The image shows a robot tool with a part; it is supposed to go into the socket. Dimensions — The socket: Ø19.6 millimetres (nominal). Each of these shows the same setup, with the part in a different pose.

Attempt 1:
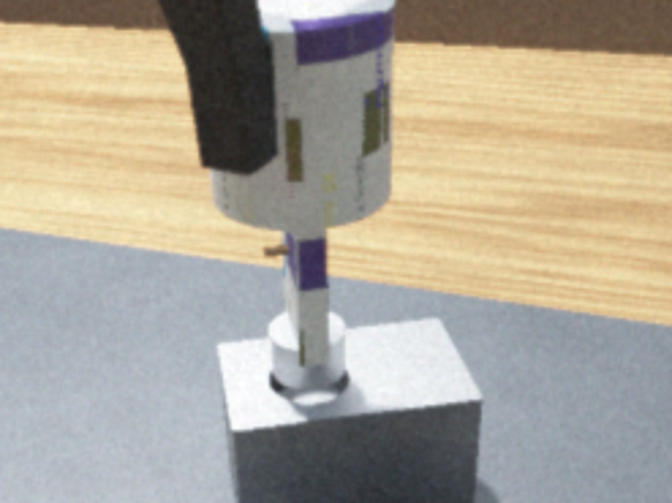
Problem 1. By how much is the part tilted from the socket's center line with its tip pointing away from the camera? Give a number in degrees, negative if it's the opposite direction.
0

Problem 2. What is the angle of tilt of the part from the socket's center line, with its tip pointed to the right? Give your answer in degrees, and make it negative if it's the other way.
0
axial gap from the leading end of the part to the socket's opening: 2.7 mm

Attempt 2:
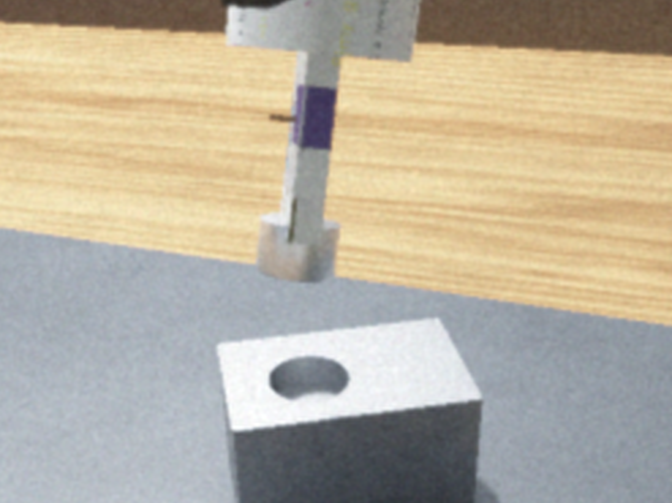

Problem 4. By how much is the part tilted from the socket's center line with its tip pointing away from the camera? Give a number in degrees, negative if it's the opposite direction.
-17

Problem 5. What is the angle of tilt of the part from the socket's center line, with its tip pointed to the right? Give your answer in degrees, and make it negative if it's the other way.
-8
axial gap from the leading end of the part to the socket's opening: 31.1 mm

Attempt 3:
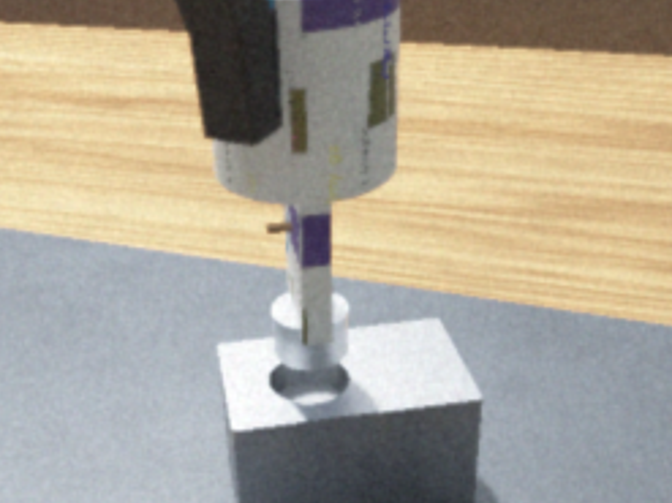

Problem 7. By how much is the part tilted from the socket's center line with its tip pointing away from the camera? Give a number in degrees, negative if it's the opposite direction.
0

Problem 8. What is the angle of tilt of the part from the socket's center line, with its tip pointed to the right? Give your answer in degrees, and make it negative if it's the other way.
0
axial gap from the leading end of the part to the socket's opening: 8.2 mm

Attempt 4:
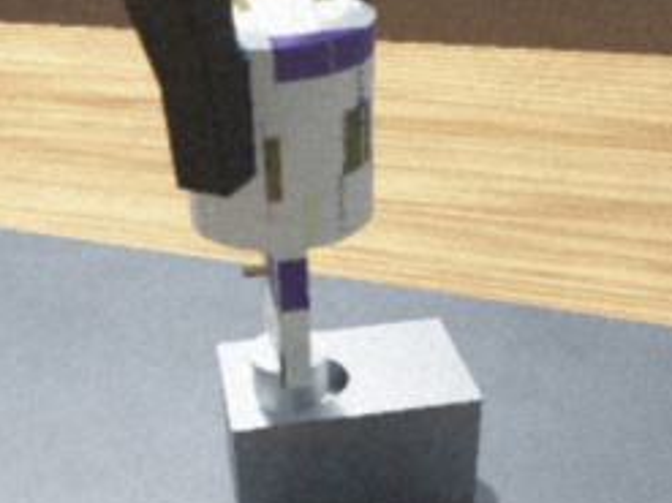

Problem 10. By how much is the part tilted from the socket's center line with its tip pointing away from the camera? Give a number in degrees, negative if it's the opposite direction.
0

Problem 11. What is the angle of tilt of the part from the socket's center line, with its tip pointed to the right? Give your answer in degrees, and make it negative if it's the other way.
0
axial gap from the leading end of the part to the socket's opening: 2.0 mm

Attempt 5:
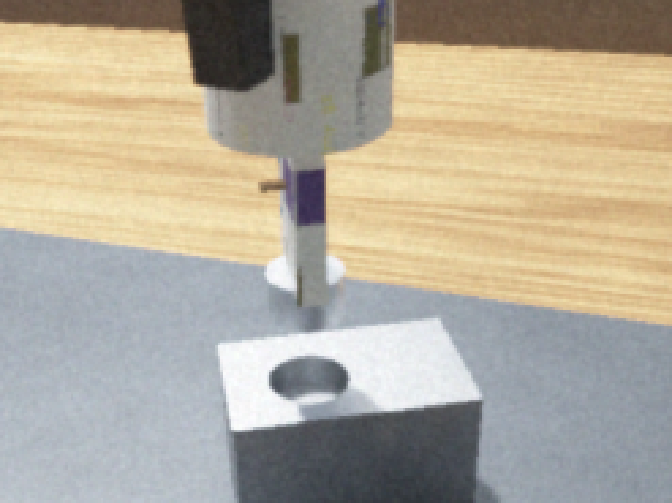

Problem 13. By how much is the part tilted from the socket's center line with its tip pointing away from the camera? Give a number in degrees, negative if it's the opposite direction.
0

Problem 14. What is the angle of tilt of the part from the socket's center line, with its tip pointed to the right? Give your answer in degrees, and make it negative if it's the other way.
0
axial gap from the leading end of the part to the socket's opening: 17.7 mm

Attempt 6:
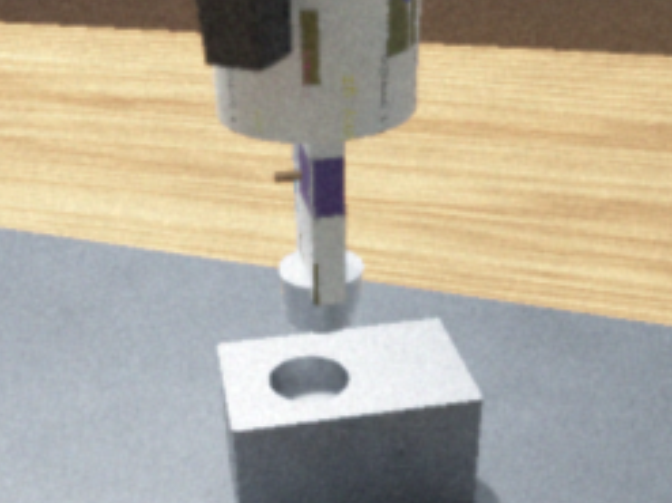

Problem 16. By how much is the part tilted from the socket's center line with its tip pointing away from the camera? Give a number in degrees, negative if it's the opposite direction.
0

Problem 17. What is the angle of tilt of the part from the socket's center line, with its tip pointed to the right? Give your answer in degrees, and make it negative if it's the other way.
0
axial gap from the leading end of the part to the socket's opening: 24.5 mm

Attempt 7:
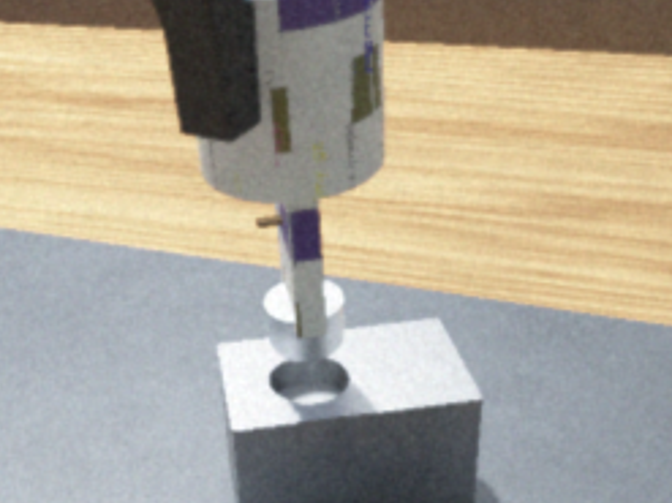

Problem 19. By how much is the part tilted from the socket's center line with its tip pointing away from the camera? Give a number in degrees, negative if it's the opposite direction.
+3

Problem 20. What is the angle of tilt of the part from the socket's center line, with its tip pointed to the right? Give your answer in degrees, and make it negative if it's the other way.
+2
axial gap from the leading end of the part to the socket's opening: 10.7 mm

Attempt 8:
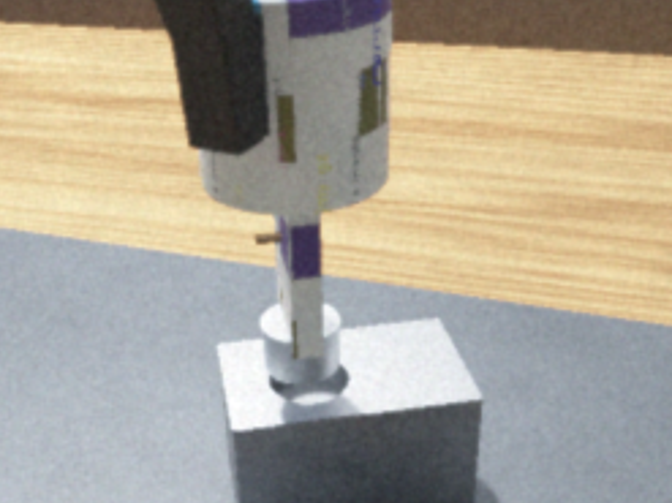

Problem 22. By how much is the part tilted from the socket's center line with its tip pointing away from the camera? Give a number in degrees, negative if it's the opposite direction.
0

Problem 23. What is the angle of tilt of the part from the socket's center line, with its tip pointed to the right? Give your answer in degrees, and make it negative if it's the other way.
0
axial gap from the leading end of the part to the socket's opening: 9.0 mm
